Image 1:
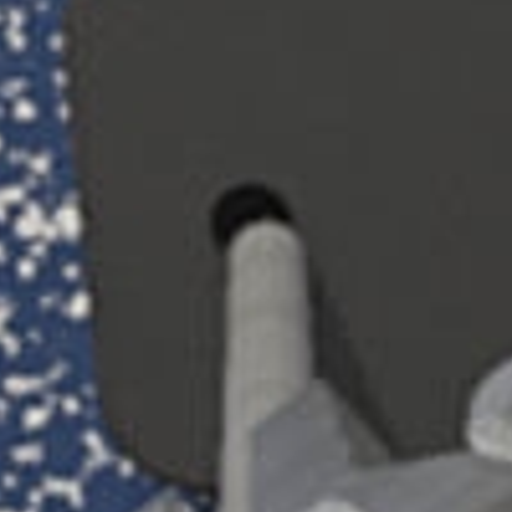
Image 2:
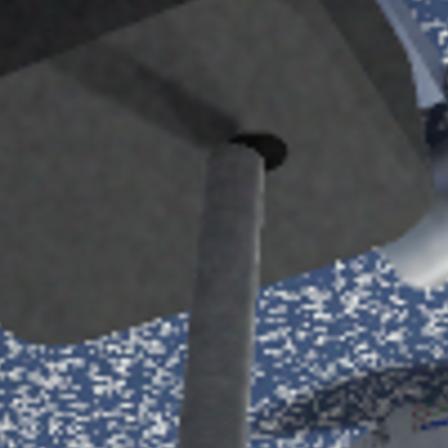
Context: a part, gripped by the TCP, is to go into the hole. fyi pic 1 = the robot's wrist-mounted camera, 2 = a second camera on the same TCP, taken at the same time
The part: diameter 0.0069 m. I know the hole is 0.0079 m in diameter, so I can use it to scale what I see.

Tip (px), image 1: (267, 258)
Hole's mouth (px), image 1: (251, 224)
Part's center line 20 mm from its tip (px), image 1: (269, 342)
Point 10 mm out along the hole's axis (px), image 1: (243, 249)
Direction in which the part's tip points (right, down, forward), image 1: [-0.02, -0.44, 0.90]
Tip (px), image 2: (235, 165)
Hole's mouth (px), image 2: (255, 153)
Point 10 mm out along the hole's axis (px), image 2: (259, 218)
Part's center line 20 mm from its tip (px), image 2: (224, 296)
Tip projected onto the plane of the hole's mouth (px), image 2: (234, 144)
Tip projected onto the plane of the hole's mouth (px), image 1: (269, 250)

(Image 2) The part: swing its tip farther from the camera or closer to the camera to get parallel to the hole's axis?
Closer

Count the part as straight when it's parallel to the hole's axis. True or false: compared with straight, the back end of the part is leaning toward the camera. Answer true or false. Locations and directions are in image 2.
true

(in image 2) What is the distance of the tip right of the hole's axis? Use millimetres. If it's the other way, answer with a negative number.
-2.5

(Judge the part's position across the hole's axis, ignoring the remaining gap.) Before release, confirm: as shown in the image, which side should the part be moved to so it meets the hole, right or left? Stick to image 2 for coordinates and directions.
Right

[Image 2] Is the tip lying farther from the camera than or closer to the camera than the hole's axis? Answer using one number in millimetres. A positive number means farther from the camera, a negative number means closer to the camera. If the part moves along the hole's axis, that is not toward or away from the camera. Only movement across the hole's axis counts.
-1.7

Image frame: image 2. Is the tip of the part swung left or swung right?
It's swung right.

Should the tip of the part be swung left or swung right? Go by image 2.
It should be swung left.
